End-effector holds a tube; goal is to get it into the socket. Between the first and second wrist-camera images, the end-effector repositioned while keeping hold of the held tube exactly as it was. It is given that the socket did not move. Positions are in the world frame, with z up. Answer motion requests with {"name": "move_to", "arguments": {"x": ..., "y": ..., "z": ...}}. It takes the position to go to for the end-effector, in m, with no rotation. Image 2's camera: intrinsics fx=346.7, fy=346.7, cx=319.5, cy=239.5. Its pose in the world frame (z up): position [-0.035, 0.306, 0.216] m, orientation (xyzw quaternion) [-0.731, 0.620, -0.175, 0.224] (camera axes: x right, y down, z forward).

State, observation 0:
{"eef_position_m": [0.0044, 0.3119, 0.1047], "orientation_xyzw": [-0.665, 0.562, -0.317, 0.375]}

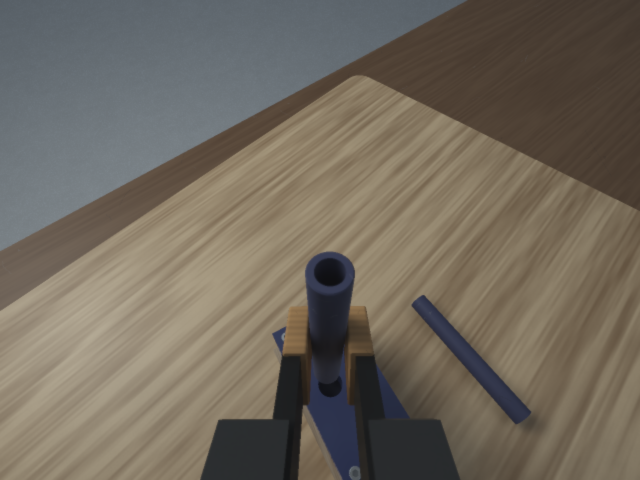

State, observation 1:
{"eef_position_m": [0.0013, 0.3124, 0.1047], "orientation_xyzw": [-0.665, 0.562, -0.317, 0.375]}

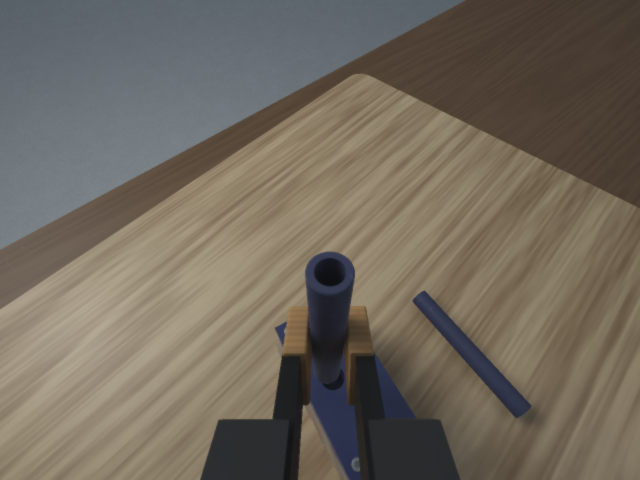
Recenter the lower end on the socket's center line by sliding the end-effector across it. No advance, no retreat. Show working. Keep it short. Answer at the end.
Now at [0.0013, 0.3124, 0.1047]
Move by [0.0017, -0.0023, 0.0000]
x: 0.0013 + 0.0017 = 0.0030
y: 0.3124 - 0.0023 = 0.3101
z: 0.1047 + 0.0000 = 0.1047
=> {"name": "move_to", "arguments": {"x": 0.0030, "y": 0.3101, "z": 0.1047}}
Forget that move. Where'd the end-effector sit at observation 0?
[0.0044, 0.3119, 0.1047]
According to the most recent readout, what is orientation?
[-0.665, 0.562, -0.317, 0.375]
